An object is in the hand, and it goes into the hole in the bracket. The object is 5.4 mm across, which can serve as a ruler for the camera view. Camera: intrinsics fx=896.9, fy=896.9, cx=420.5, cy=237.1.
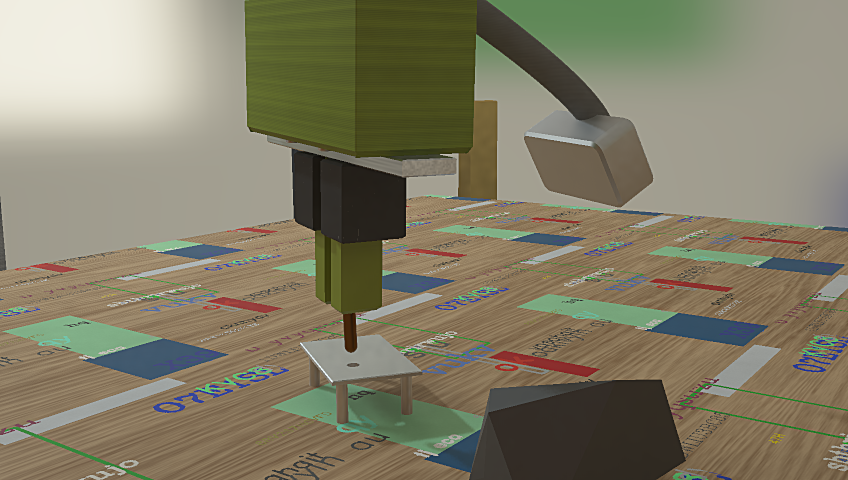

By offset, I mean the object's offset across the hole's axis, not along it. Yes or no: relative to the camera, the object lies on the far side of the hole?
No
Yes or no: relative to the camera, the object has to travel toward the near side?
No
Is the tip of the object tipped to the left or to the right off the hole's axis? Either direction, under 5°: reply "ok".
ok
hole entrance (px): (353, 364)
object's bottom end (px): (351, 352)
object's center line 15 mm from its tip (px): (349, 317)
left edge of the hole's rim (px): (346, 365)
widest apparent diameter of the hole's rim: 13 px
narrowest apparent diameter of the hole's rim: 4 px
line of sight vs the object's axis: 76°
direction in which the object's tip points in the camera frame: [0.04, 0.99, 0.13]
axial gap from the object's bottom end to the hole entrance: 9.2 mm
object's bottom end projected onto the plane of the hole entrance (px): (351, 373)
